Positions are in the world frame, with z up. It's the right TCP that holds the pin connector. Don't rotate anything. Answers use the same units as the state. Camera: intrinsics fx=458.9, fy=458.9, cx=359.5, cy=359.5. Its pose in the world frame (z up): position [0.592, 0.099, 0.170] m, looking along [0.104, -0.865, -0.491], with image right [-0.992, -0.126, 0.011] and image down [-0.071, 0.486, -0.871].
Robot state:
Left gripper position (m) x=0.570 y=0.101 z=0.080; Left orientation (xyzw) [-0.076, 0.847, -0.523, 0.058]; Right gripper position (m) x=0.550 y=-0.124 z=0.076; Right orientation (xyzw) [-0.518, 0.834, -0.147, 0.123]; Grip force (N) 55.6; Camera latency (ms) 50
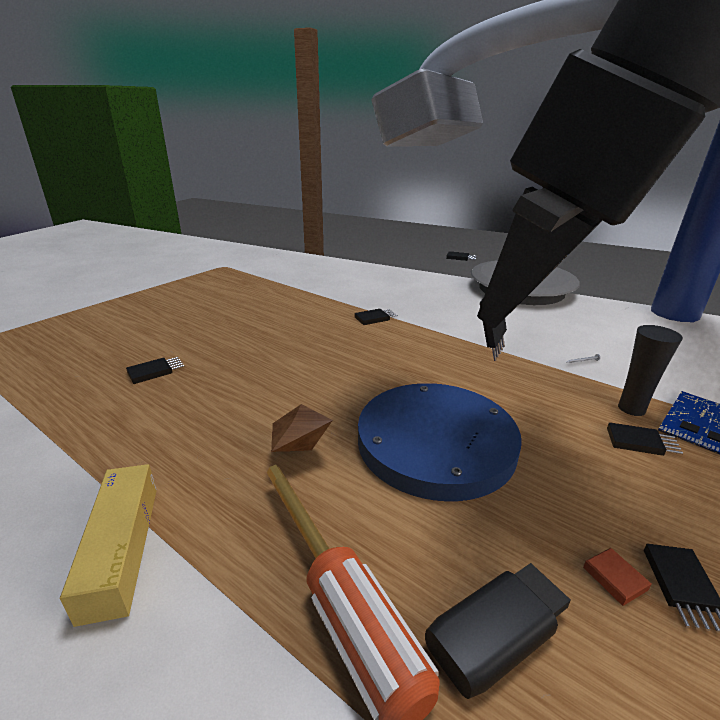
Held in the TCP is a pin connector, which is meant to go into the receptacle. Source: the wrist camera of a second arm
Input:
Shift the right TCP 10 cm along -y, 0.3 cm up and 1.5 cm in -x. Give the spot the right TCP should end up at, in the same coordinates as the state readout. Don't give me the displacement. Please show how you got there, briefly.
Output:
Now at x=0.550 y=-0.124 z=0.076
Move by x=-0.015 y=-0.100 z=0.003
x: 0.550 - 0.015 = 0.535
y: -0.124 - 0.100 = -0.224
z: 0.076 + 0.003 = 0.079
Answer: x=0.535 y=-0.224 z=0.079
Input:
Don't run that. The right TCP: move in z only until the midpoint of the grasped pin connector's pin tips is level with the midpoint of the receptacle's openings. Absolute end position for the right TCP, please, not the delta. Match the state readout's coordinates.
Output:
x=0.550 y=-0.124 z=0.035
